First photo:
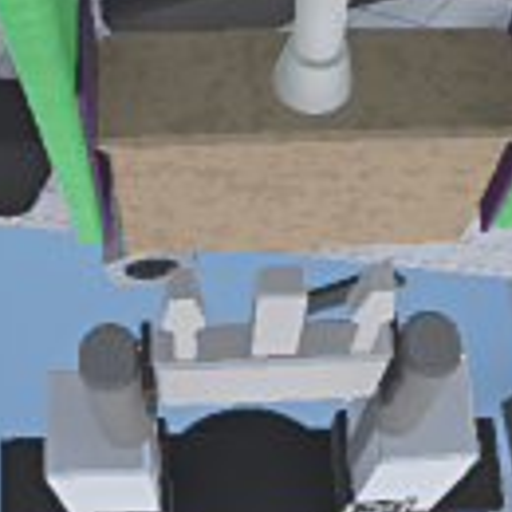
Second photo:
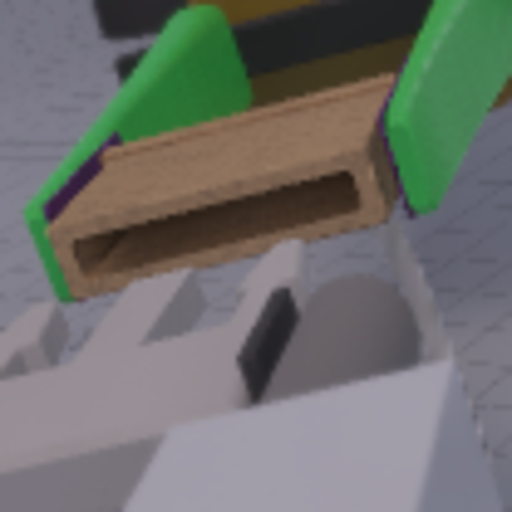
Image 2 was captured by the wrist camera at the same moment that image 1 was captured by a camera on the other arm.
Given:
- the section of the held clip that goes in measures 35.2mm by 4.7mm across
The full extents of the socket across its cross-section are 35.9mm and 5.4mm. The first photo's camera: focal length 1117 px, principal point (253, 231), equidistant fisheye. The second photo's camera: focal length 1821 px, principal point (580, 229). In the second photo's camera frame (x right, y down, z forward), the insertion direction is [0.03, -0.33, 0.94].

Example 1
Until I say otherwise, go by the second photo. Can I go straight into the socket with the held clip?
Yes. It's lined up and straight, so push it straight in.
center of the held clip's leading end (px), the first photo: (282, 280)
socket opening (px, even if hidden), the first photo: (292, 210)
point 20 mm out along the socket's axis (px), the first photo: (283, 274)
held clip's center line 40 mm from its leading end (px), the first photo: (268, 368)
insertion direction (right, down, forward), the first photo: [0.03, -0.42, -0.91]
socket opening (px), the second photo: (216, 225)
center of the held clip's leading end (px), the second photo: (170, 292)
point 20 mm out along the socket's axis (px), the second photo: (175, 284)
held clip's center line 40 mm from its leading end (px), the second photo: (59, 455)
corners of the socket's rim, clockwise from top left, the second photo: (68, 241), (351, 168), (365, 210), (84, 281)
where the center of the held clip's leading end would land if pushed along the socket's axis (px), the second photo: (216, 225)
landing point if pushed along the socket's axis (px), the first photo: (292, 210)
